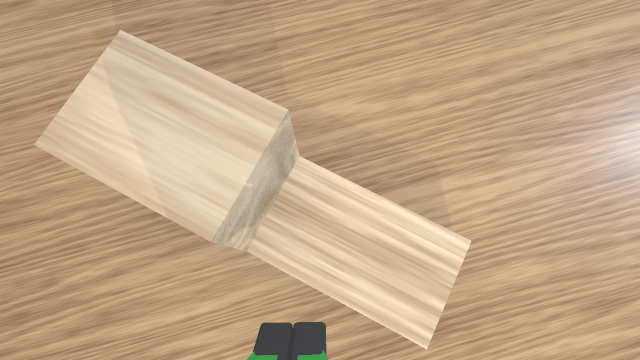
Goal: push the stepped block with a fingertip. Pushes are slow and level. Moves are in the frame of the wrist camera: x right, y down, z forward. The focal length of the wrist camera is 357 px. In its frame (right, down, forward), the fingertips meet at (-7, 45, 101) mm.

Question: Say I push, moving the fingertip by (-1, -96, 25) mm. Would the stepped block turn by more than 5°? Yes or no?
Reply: Yes

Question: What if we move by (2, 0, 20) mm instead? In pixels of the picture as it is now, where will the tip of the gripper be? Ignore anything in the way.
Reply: (303, 310)
